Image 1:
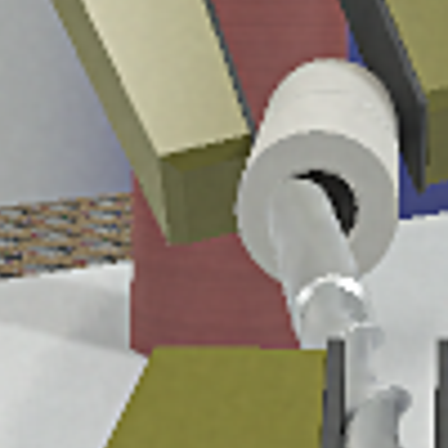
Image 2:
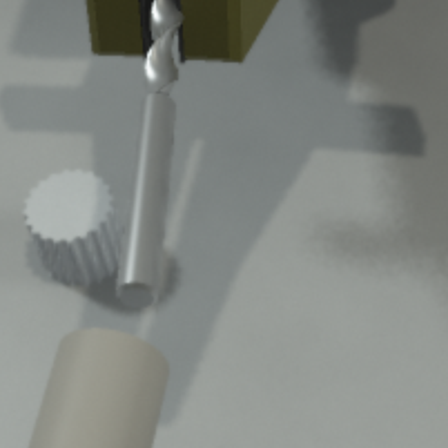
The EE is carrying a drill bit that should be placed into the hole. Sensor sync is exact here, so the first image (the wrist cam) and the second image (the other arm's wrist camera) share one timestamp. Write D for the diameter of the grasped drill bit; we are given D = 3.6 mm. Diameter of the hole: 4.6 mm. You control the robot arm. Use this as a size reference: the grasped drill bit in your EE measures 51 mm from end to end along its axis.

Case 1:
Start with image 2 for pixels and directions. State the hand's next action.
Swing the drill bit's tail end 6 degrees right, pivoting on its leading end. Move the drill bit 0.6 mm left and 1.4 mm to the far side. Then slide it straight in.
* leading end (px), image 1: (297, 209)
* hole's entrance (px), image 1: (317, 210)
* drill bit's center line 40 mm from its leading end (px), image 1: (374, 436)
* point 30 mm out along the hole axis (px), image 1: (293, 354)
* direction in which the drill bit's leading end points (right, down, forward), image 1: [-0.10, -0.12, 0.99]
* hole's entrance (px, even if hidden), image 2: (113, 360)
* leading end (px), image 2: (136, 298)
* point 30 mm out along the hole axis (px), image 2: (179, 104)
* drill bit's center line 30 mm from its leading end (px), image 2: (163, 57)
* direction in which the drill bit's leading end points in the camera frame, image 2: [-0.15, 0.86, -0.49]
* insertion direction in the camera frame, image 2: [-0.26, 0.85, -0.46]
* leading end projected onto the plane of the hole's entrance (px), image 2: (122, 353)
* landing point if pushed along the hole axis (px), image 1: (301, 189)
